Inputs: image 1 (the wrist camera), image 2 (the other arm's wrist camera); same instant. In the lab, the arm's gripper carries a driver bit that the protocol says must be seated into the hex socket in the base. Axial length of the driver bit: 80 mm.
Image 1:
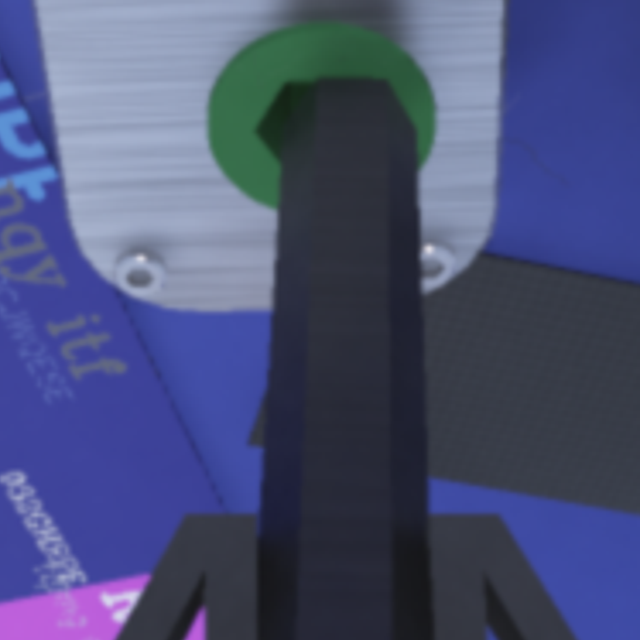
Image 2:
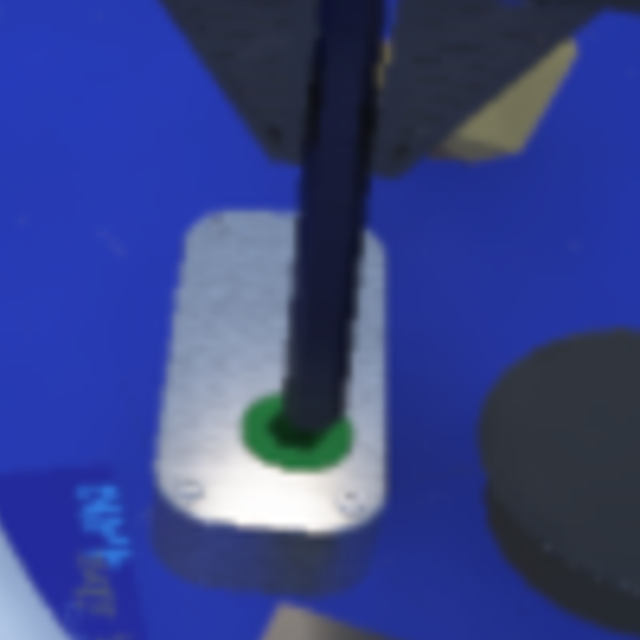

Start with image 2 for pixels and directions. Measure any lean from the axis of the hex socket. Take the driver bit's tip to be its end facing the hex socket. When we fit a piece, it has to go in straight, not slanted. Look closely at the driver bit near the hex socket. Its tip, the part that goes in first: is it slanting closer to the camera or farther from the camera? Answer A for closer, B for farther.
A
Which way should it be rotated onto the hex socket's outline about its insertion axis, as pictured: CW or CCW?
CCW
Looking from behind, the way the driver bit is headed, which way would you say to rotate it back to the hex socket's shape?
Counterclockwise.
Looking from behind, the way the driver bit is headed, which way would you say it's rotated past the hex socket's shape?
Clockwise.
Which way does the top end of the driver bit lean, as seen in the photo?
Left
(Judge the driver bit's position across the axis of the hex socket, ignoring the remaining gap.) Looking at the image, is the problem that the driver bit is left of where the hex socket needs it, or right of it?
It's right of it.
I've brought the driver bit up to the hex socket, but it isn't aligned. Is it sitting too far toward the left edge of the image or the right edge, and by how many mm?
The right edge, 2.1 mm
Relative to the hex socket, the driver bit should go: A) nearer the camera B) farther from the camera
A
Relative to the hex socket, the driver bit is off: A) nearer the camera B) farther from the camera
B
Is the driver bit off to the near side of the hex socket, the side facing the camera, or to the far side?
far
